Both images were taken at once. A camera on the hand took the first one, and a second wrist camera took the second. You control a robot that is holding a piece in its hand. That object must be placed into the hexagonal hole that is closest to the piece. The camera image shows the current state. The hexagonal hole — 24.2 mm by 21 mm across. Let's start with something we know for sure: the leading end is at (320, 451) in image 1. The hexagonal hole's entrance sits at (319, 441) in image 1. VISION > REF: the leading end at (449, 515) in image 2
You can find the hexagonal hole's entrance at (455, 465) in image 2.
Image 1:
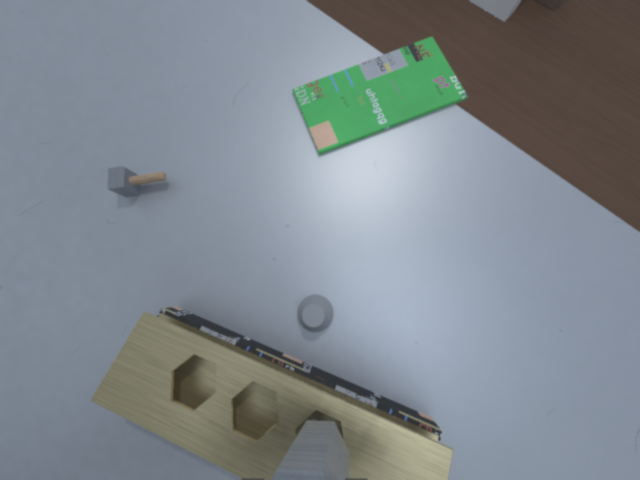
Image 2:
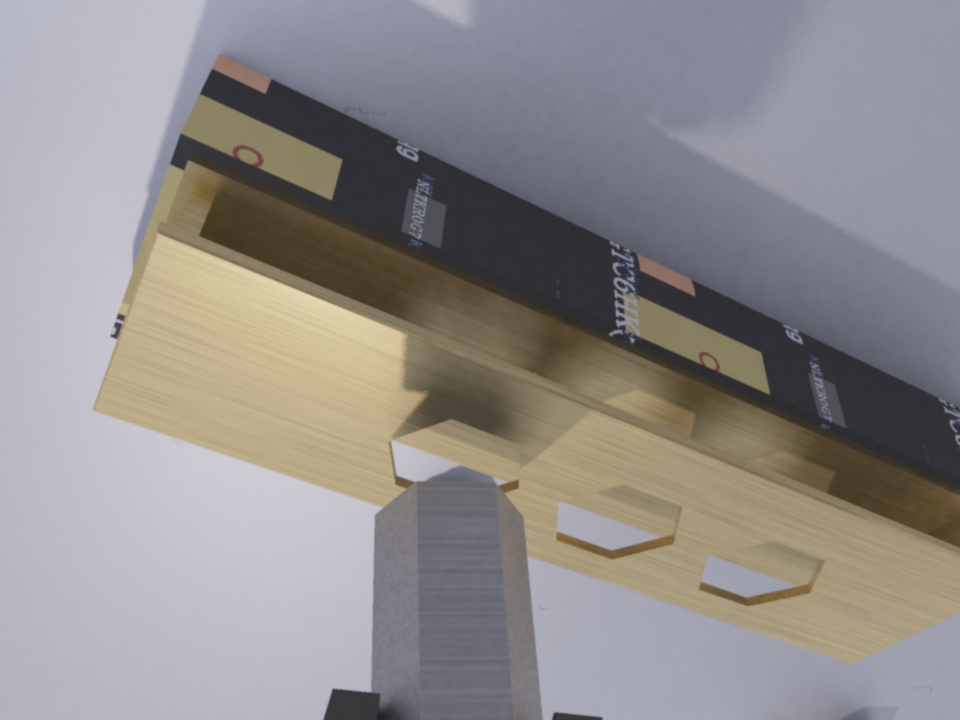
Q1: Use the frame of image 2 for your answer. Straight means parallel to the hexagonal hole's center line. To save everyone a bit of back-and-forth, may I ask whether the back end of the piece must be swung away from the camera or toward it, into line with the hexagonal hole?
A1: Toward
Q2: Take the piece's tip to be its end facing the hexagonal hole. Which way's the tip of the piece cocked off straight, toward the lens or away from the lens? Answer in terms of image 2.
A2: Toward
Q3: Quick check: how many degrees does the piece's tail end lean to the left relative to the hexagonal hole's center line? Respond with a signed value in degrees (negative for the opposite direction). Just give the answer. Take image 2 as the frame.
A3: -6
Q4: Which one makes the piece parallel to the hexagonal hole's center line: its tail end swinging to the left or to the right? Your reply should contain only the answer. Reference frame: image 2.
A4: Left
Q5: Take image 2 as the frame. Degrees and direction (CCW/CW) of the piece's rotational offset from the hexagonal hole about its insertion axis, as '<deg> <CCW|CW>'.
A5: 21 CCW
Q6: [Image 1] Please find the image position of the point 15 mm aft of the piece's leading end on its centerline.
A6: (315, 467)
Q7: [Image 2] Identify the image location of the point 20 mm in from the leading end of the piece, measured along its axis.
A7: (454, 639)
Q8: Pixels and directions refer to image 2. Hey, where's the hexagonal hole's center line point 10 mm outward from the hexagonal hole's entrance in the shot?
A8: (450, 517)
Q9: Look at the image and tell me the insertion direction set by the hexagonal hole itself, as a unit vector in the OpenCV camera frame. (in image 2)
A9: [0.05, -0.74, 0.68]
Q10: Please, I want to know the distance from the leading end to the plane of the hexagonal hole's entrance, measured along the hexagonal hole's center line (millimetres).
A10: 10
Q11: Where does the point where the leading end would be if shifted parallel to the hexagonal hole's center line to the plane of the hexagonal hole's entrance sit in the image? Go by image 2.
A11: (454, 465)
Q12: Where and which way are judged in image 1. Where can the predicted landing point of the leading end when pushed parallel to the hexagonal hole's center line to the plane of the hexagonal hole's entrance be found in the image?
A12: (320, 441)
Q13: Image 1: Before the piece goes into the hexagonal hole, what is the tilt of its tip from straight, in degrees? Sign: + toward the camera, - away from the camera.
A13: -3°
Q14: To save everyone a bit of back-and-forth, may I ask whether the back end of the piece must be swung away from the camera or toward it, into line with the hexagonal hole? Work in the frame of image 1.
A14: Away
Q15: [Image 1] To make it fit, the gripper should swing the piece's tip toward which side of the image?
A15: Left
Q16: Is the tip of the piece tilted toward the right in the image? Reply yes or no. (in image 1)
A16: yes
